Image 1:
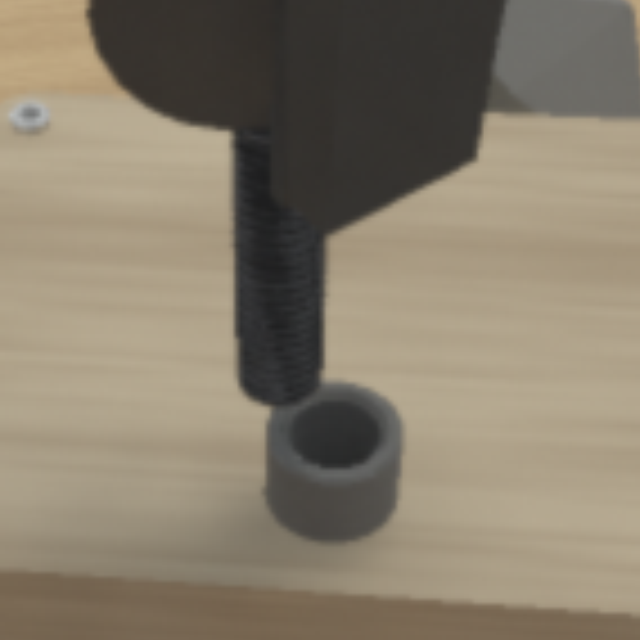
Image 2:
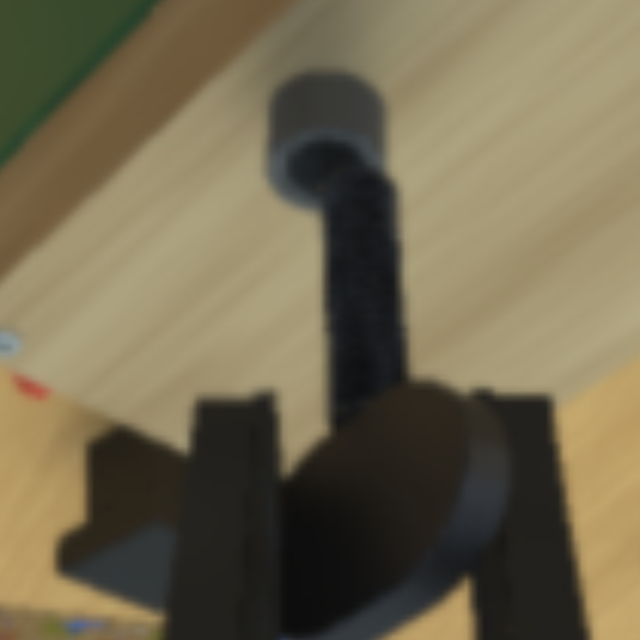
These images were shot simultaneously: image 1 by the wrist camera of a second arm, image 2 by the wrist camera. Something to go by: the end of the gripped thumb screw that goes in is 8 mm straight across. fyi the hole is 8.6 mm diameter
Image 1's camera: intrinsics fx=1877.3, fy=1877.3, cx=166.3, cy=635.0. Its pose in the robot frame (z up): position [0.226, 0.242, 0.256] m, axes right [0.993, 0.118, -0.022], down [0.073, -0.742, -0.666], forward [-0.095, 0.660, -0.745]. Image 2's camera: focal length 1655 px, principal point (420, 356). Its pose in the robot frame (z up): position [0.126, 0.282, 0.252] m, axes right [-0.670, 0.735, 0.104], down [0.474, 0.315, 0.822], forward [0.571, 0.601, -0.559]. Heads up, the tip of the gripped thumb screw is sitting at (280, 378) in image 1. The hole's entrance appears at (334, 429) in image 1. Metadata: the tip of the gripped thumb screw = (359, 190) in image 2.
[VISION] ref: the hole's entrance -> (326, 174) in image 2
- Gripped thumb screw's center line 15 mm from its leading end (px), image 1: (279, 251)
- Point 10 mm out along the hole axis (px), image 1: (339, 353)
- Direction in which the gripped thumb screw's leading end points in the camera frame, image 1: [0.05, 0.61, 0.79]
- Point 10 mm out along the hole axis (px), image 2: (325, 245)
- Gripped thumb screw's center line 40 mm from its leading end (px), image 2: (375, 530)
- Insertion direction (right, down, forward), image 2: [-0.02, -0.78, 0.62]
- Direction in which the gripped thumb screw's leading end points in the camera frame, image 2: [-0.06, -0.79, 0.61]
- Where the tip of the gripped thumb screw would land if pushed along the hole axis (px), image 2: (358, 147)
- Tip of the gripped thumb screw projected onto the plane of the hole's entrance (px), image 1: (279, 424)
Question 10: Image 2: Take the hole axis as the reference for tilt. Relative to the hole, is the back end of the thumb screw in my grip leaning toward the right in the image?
Yes
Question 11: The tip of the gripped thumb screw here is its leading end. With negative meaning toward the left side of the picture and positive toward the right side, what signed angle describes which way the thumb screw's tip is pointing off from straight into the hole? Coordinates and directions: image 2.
-2°
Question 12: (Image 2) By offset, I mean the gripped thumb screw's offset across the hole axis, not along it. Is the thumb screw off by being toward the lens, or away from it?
Toward the lens, 4.0 mm.
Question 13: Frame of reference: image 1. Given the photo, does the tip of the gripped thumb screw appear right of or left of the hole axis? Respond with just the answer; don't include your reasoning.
Left
